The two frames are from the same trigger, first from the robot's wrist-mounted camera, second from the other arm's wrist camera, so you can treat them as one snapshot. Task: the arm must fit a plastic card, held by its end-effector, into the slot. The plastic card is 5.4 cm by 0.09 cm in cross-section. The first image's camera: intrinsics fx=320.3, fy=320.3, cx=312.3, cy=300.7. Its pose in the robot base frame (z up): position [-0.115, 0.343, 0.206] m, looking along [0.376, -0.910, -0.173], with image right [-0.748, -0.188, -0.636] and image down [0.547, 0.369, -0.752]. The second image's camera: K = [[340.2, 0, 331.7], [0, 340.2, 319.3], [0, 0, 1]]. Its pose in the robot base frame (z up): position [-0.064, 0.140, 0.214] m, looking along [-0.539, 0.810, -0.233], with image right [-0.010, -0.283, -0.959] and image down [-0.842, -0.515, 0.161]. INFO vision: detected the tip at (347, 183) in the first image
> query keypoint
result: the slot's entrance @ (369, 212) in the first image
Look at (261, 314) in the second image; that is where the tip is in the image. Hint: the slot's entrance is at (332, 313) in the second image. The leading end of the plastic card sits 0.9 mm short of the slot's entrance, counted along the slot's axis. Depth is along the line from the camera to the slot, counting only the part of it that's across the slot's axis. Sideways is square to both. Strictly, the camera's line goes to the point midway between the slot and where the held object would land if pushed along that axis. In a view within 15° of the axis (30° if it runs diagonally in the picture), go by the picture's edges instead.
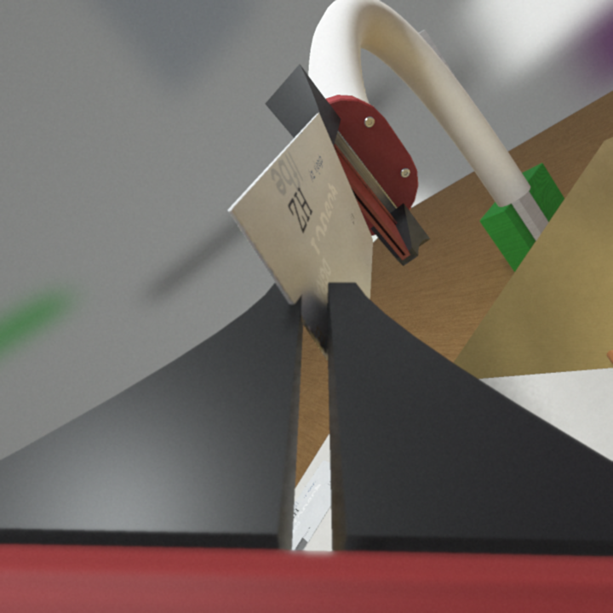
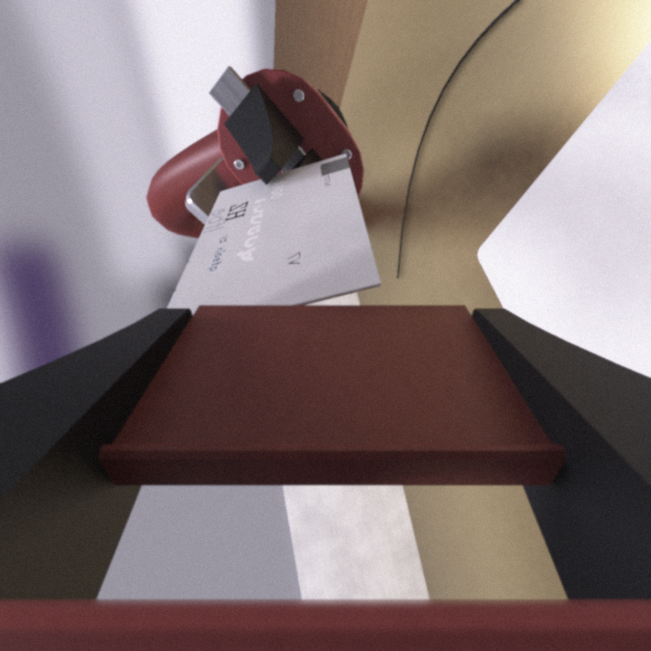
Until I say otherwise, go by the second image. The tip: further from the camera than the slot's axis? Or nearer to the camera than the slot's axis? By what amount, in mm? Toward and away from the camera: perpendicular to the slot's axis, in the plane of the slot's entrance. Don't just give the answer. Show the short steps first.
The second image: tip at (261, 314), slot at (332, 313)
The first image: tip at (347, 183), slot at (369, 212)
Let g be the gap along the axis, d the offset away from the second image's camera, and s the offset to the right in the second image
s ≈ -15.2 mm
In the second image it looks -0.2 mm out along the axis: 0.54 g - 0.83 d - 0.16 s = -0.2
In the first image it looks -3.9 mm across the axis (right is positive): 0.88 d + 0.47 s = -3.9
Solving: g = 0.8 mm, d = 3.7 mm
Answer: 3.7 mm further
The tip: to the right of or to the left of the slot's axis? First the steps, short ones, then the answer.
Tip at (261, 314), slot at (332, 313)
Gap along the axis ≈ 0.9 mm
Pushed straight in, it lands at (261, 316)
Its miss has a component of 69.6 px to the left
Scale that way ≈ 4.58 px/mm
Offset = 69.6 / 4.58 = 15.2 mm
Answer: left
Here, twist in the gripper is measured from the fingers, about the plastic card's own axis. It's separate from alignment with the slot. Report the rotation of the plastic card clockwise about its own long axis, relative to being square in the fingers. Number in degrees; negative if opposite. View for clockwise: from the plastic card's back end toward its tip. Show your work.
Across its tip, its midline runs from (158, 339) to (374, 286)
Square in the fingers, that would run from (196, 368) to (349, 242)
So it's rolled about 28° anticlockwise
Answer: -28
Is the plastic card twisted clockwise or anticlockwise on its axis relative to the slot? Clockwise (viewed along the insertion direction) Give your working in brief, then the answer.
Across its tip, its midline runs from (158, 339) to (374, 286)
Matched to the slot, that would run from (143, 318) to (376, 310)
So it's rolled about 15° clockwise
Answer: clockwise
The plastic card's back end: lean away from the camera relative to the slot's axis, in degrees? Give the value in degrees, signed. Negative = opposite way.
-8
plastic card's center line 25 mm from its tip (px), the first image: (341, 208)
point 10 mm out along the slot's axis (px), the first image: (372, 221)
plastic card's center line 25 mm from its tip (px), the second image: (270, 254)
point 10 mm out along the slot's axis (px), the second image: (332, 291)
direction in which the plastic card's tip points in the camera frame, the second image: [0.06, 0.68, -0.73]
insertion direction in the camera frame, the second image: [0.00, 0.56, -0.83]
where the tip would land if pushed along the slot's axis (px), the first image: (347, 182)
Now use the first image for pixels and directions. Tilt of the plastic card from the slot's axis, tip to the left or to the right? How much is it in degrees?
10° right
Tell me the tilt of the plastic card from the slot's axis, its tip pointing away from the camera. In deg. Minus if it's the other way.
0
